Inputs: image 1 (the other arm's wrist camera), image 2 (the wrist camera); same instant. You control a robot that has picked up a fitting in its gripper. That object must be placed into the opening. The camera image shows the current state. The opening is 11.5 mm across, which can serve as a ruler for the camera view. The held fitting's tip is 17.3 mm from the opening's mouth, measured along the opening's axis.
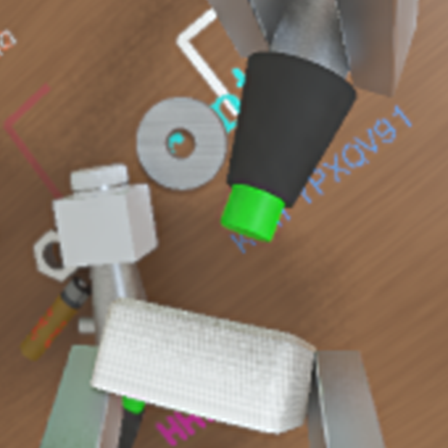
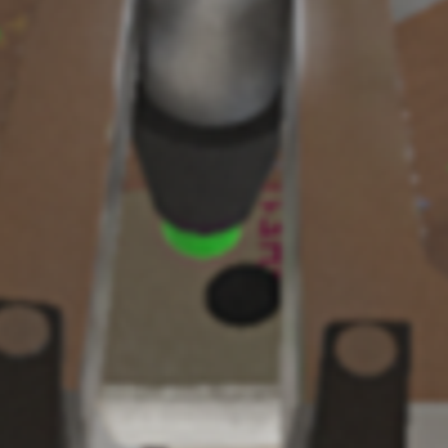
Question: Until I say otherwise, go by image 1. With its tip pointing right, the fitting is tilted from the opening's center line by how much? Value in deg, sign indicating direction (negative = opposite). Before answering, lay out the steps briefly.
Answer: Tip at x=245, y=232
30 mm back along its center line: x=298, y=87
If it were straight, that would be at x=278, y=83
The difference has a component of 21.2 px right
At about 5.14 px/mm, that's 21.2 / 5.14 = 4.1 mm
Its tail end leans asin(4.1 / 30) = 8° that way, so its tip points left
Final answer: -8

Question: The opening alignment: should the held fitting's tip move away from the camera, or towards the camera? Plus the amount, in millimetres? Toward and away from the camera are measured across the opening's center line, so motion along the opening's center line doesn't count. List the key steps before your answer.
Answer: Image 1: tip at x=245, y=232, opening at x=245, y=328
Image 2: tip at x=201, y=227, opening at x=243, y=294
Let g be the gap along the axis, d the offset away from image 1's camera, and s the offset to the right in image 1
s ≈ -3.9 mm
In image 1 it looks 17.2 mm out along the axis: 1.0 g - 0.04 d = 17.2
In image 2 it looks 9.9 mm out along the axis: 0.54 g + 0.84 d + 0.05 s = 9.9
Solving: g = 17.2 mm, d = 0.9 mm
Final answer: Towards, 0.9 mm

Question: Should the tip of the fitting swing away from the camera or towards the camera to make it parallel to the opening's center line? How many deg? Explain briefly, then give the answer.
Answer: Tip at x=245, y=232
30 mm back along its center line: x=298, y=87
If it were straight, that would be at x=278, y=83
The difference has a component of 2.0 px towards the camera
At about 1.79 px/mm, that's 2.0 / 1.79 = 1.1 mm
Its tail end leans asin(1.1 / 30) = 2° that way, so its tip points away from the camera
Final answer: Towards, 2 deg

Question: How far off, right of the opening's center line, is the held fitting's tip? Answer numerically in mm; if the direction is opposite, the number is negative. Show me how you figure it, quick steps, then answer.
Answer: Tip at x=245, y=232, opening at x=245, y=328
Gap along the axis ≈ 17.3 mm
Pushed straight in, it lands at x=224, y=323
Its miss has a component of 21.5 px left
Scale that way ≈ 5.5 px/mm
Offset = 21.5 / 5.5 = 3.9 mm
Final answer: -3.9
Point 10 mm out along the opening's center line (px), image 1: x=257, y=274
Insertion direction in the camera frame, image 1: [-0.23, 0.95, -0.23]
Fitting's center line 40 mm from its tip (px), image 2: x=213, y=24
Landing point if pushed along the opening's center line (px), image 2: x=215, y=295
